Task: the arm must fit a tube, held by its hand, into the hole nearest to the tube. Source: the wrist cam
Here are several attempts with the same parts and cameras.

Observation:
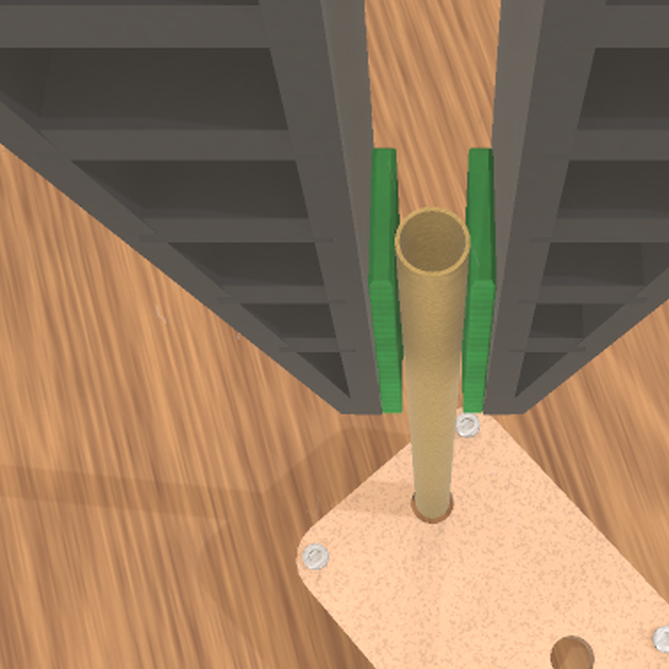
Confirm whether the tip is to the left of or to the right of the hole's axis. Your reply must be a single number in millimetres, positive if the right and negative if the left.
0.0
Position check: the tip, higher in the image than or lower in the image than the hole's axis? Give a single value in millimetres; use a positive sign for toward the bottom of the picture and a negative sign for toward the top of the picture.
0.0
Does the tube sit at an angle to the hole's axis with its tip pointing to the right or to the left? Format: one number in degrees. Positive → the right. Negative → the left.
0
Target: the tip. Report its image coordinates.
(432, 501)

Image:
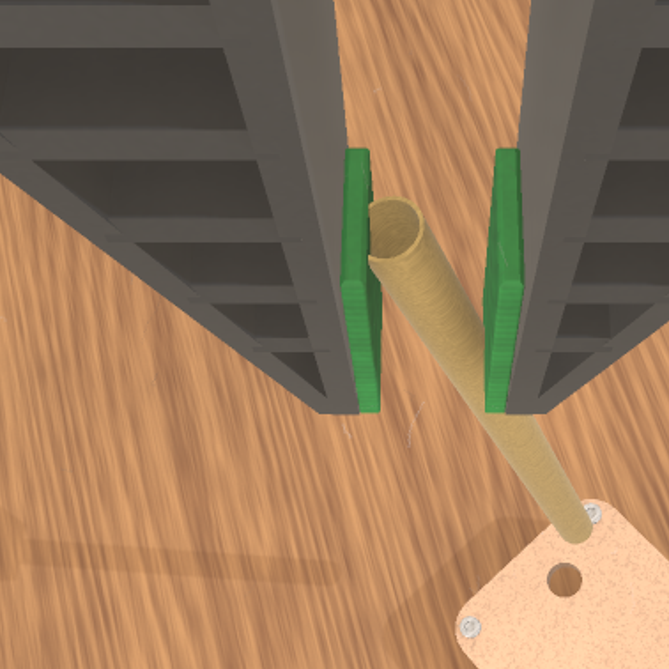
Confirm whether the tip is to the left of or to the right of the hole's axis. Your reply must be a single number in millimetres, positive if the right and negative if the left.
7.9
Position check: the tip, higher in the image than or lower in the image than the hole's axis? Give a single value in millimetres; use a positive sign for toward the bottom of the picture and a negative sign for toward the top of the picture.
-0.7
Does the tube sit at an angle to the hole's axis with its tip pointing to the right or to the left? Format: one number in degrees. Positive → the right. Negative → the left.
3
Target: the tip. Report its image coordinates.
(575, 527)

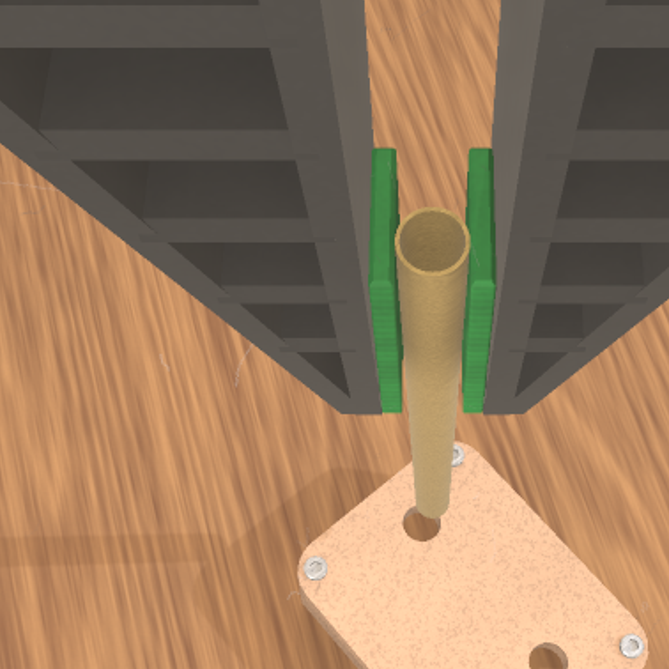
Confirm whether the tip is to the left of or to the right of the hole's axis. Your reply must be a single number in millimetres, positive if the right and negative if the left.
1.1
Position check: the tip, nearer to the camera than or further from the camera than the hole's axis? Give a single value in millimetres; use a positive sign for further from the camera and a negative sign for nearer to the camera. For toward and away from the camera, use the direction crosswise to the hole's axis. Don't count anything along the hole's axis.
-3.5
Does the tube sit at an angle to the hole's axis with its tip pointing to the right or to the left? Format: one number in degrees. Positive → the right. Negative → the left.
3
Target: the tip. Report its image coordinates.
(432, 501)

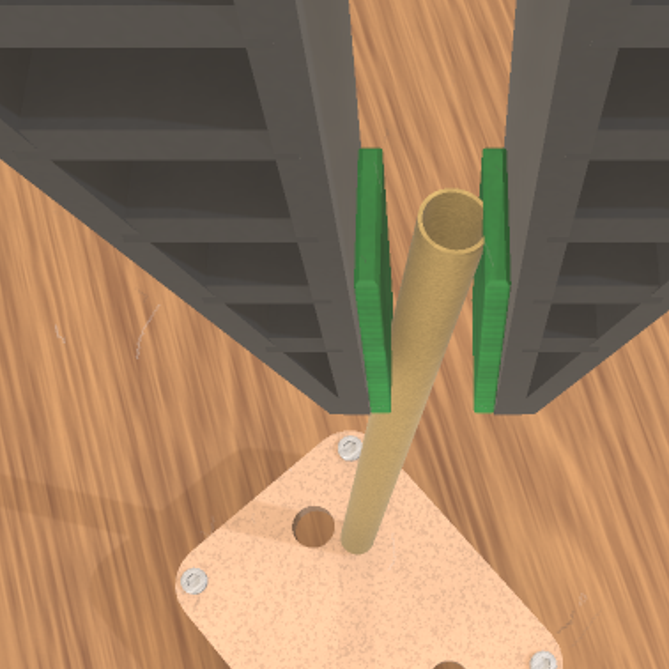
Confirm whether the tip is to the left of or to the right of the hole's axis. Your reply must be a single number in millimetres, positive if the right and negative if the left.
9.6
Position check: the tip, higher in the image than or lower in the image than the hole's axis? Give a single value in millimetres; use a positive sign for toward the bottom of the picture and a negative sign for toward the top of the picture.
2.9
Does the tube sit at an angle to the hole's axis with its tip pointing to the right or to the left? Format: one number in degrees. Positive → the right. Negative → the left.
-8
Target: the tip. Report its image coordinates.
(357, 537)

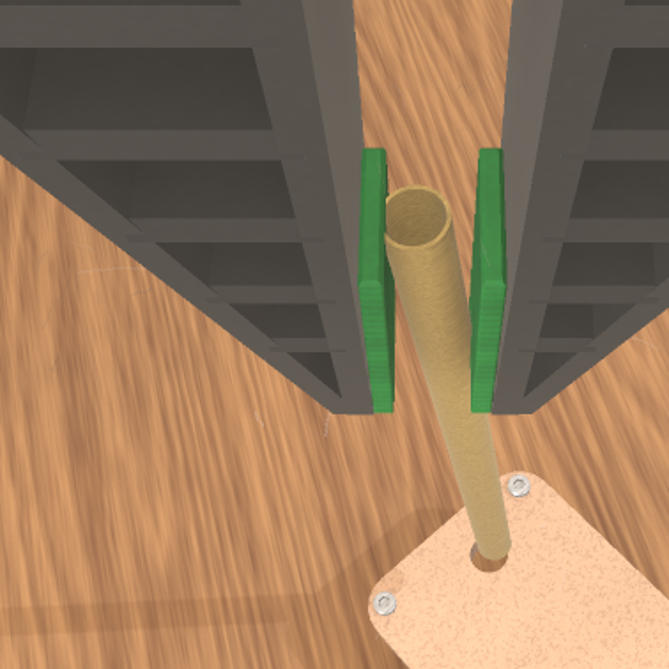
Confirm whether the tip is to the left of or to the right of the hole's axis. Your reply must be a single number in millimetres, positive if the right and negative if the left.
1.7
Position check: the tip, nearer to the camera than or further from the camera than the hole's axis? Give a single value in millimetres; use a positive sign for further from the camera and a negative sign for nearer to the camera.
-8.7
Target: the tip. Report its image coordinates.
(494, 543)

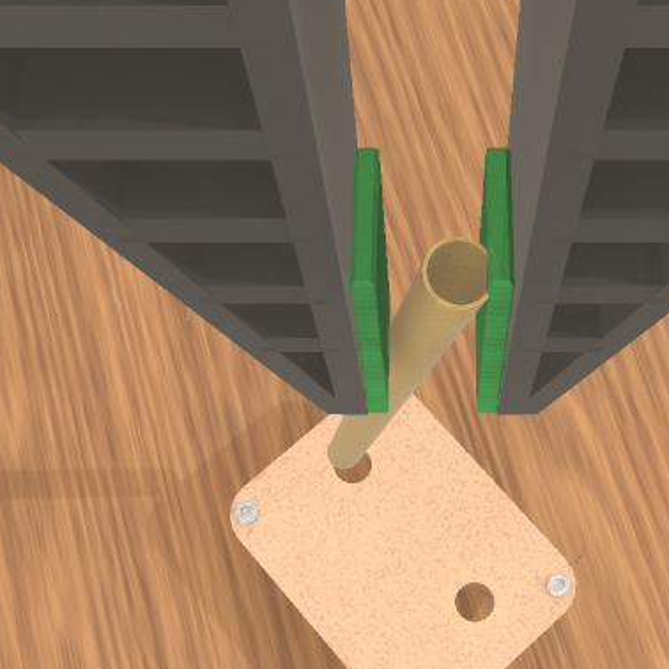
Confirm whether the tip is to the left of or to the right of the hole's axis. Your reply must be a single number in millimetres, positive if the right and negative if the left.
0.1
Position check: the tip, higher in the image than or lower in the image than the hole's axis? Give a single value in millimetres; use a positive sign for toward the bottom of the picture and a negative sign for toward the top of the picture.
3.5
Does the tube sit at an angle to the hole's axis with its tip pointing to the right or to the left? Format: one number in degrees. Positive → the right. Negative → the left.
-9
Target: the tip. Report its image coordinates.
(343, 452)

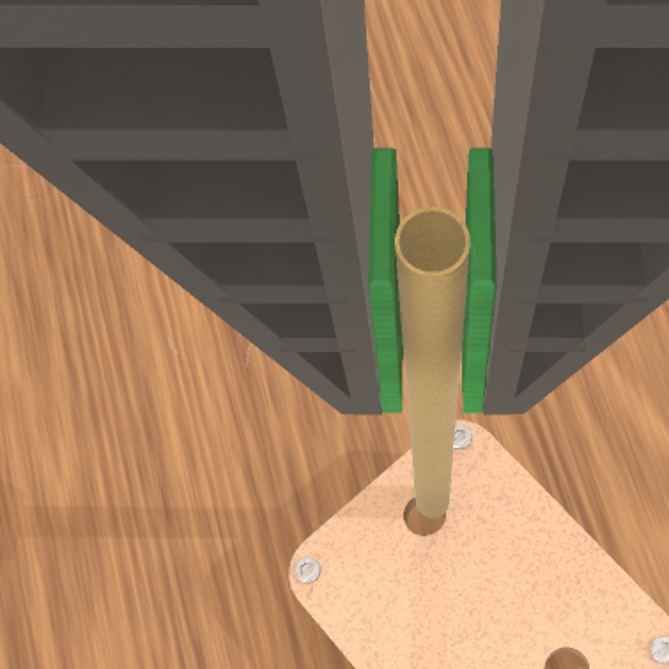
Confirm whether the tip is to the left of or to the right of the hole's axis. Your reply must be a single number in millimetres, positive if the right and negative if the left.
2.5
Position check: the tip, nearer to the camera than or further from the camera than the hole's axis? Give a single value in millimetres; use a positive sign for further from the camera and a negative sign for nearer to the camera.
2.0
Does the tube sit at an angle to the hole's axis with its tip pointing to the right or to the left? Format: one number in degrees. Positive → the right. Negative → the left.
-3
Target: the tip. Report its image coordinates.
(432, 501)

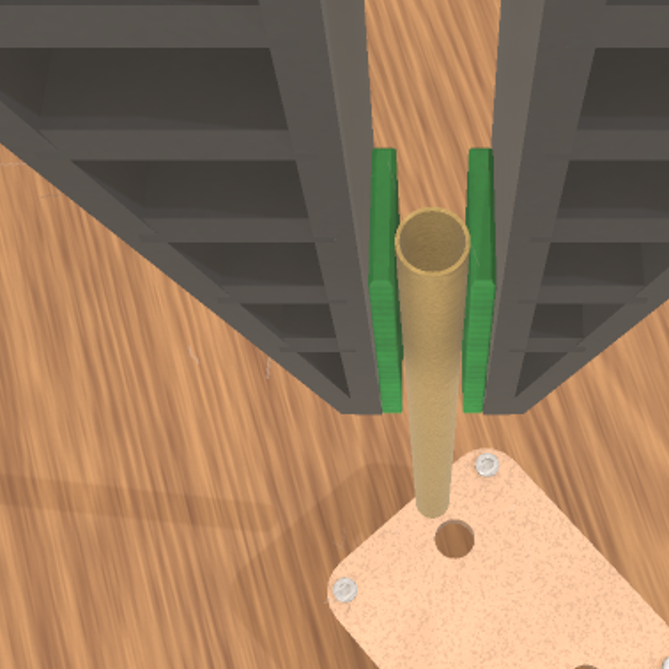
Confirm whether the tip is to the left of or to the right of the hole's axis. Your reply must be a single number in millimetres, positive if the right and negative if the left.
-5.0
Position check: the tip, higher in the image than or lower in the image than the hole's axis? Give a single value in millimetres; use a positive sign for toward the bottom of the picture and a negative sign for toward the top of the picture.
-5.2
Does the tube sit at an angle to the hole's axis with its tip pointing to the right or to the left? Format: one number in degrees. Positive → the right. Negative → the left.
0
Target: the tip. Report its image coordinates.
(432, 501)
